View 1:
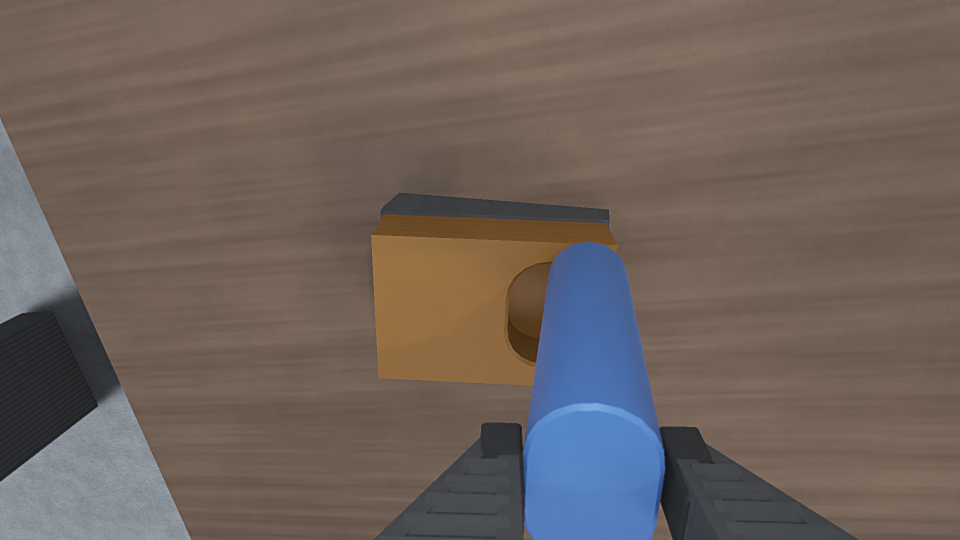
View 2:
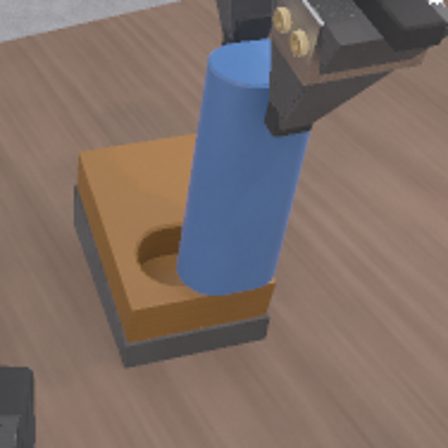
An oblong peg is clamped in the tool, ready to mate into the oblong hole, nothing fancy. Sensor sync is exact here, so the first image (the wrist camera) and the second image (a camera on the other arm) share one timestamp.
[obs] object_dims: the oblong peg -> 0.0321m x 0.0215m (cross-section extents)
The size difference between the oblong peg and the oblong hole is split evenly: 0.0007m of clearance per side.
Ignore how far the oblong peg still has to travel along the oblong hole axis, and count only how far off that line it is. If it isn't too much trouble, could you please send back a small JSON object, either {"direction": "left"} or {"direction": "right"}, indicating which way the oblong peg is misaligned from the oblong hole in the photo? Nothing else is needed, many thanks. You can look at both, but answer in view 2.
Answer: {"direction": "right"}
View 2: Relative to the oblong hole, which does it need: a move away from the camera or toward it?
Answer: away
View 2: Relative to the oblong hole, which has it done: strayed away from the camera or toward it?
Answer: toward
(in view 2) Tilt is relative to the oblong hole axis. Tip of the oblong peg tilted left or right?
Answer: Right
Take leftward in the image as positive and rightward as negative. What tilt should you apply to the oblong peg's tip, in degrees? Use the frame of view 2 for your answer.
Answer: 2°
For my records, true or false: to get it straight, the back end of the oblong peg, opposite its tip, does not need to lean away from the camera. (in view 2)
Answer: True
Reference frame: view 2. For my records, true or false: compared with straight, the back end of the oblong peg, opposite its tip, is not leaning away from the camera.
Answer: False
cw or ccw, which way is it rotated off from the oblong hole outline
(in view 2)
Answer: ccw
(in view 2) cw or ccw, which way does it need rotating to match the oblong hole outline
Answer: cw
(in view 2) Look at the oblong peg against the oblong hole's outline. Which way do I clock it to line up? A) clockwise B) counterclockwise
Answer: A
